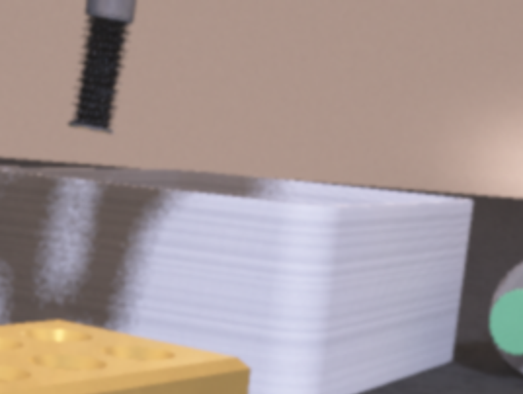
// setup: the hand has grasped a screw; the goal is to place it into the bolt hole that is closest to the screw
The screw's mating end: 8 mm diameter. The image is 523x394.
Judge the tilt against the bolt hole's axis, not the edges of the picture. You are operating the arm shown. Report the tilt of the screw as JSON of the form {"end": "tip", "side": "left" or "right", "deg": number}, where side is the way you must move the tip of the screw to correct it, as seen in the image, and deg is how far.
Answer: {"end": "tip", "side": "right", "deg": 6}
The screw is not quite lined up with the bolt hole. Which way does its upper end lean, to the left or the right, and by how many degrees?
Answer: To the right, 6°
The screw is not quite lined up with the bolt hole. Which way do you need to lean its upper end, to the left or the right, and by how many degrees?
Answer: To the left, 6°
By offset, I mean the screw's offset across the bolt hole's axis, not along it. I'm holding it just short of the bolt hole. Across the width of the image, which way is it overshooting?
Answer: To the right.
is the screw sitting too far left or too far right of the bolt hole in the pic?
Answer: too far right
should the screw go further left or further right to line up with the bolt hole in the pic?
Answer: further left
